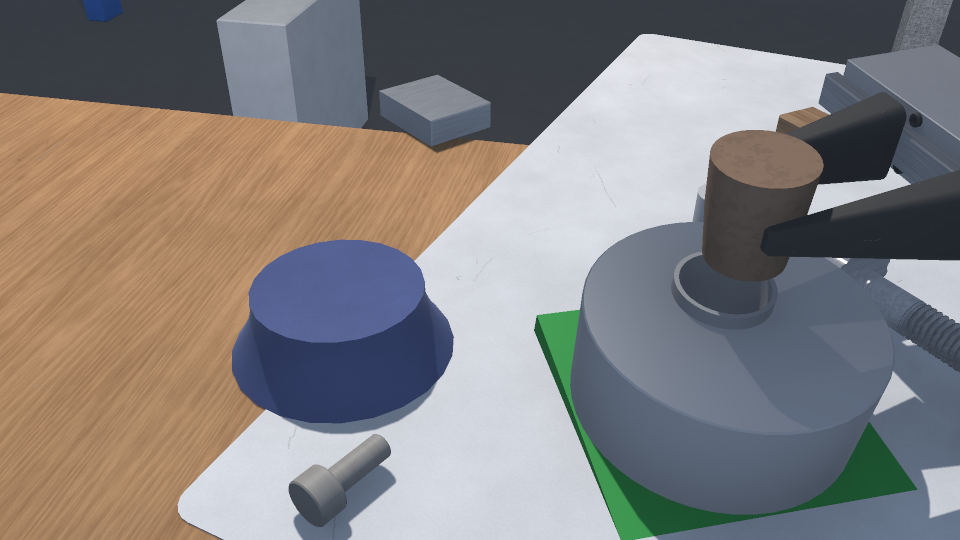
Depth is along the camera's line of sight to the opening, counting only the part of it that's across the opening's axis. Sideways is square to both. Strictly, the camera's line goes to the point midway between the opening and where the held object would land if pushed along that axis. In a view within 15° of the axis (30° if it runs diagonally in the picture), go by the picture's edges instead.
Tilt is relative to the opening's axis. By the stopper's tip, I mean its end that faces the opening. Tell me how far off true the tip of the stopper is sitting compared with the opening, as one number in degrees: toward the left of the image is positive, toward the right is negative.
-3°
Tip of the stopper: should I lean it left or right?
Left.
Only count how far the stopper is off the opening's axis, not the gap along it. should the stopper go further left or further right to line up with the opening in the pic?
further left
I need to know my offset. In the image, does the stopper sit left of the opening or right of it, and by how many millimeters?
Right of it, 3.2 mm
